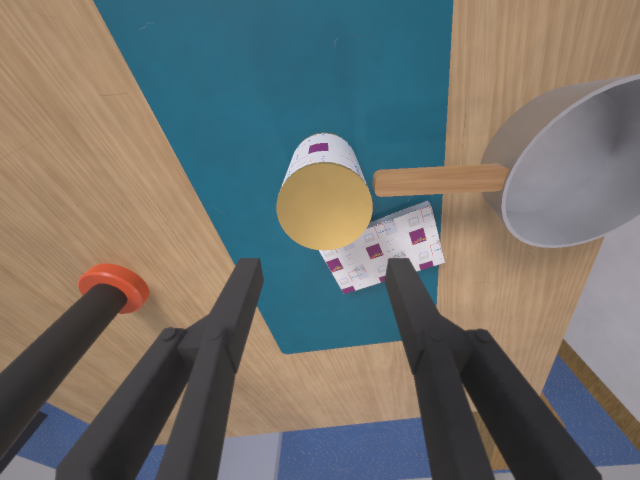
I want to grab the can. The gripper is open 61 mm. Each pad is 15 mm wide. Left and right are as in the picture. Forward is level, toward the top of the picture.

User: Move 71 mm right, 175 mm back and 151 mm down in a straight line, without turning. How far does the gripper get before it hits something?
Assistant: All the way
